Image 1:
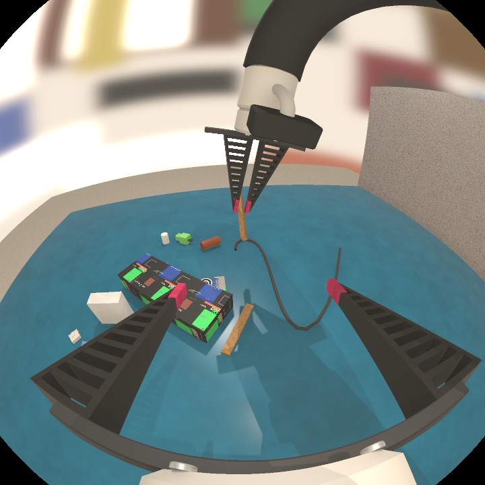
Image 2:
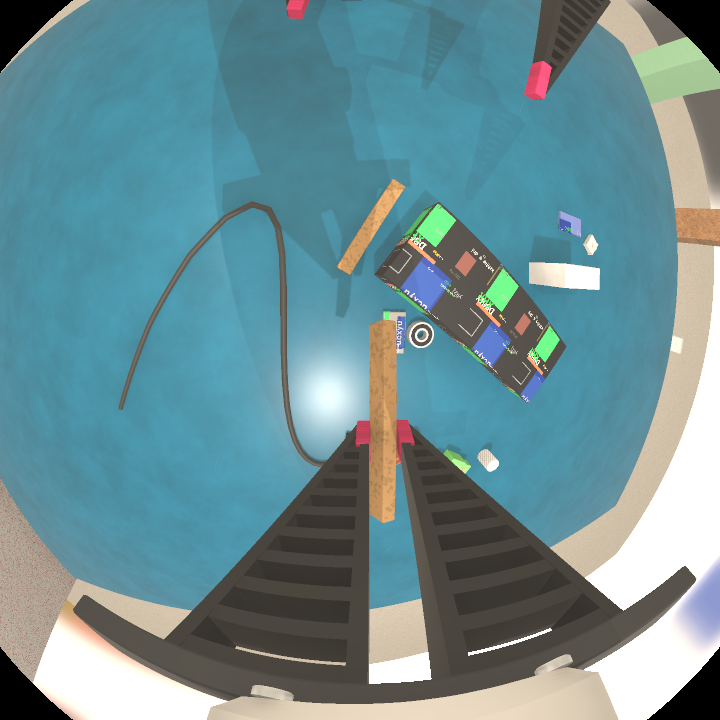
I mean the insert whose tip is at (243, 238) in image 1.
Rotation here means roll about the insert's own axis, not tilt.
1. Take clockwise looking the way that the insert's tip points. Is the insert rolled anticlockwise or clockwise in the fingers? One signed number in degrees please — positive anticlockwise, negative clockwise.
-30.8

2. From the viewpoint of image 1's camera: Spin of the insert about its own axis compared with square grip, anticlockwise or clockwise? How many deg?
anticlockwise, 30.8 deg

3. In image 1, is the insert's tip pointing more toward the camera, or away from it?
toward

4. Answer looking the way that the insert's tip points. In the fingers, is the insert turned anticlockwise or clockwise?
clockwise

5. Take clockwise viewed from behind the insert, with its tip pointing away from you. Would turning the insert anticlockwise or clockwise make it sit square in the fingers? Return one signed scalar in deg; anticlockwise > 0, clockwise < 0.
30.8
